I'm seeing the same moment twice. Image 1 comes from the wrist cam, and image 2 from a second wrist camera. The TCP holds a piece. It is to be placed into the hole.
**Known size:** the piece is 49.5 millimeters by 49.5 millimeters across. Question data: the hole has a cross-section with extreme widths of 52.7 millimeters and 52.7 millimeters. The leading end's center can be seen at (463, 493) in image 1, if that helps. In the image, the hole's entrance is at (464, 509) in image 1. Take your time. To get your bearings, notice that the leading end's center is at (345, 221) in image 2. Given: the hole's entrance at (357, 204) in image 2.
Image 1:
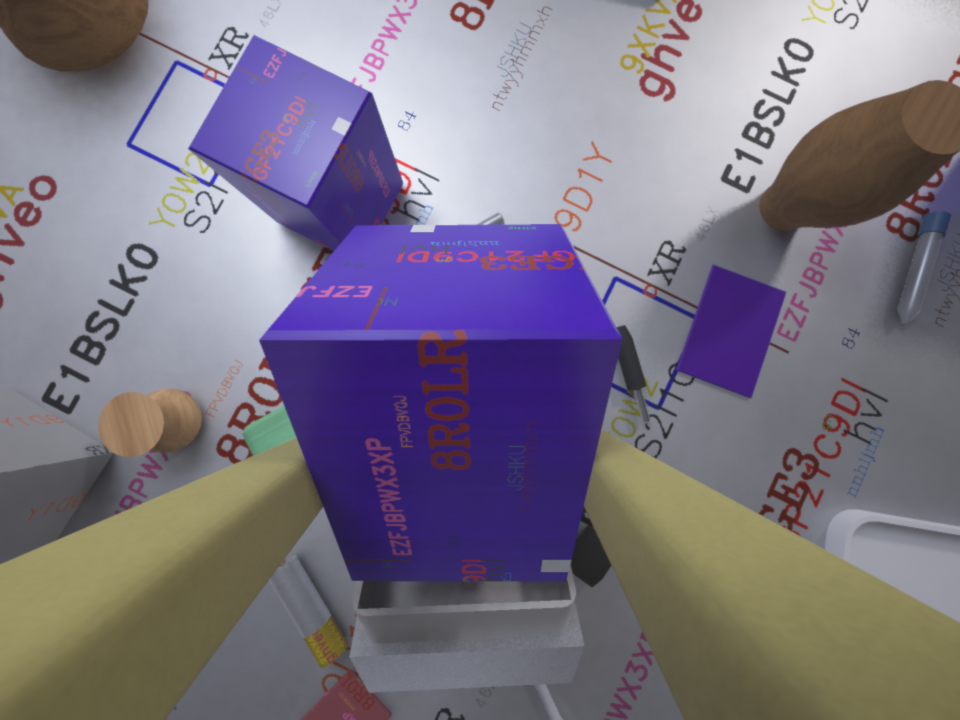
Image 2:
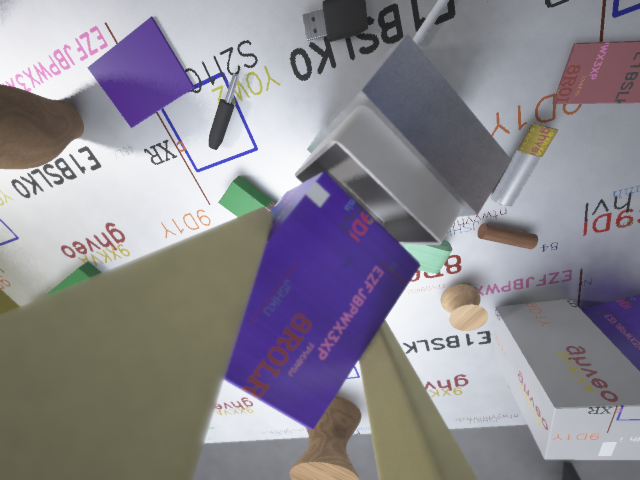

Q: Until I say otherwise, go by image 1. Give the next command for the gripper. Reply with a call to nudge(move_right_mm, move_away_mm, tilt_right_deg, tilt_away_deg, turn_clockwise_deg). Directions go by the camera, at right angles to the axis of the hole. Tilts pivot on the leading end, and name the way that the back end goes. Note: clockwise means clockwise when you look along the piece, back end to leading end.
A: nudge(0.1, 1.2, -1, 0, -2)
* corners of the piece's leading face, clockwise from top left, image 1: (394, 432), (538, 431), (561, 579), (357, 579)
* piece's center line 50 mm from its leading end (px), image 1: (455, 344)
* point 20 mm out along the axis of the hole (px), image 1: (461, 465)
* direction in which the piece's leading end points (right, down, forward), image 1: [0.01, 0.82, 0.58]
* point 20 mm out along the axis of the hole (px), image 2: (330, 241)
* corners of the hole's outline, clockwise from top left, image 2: (295, 176), (336, 142), (439, 242), (369, 241)
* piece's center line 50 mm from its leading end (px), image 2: (271, 320)
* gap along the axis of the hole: 9.7 mm
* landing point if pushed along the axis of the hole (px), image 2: (358, 204)
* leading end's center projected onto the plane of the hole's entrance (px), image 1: (464, 513)
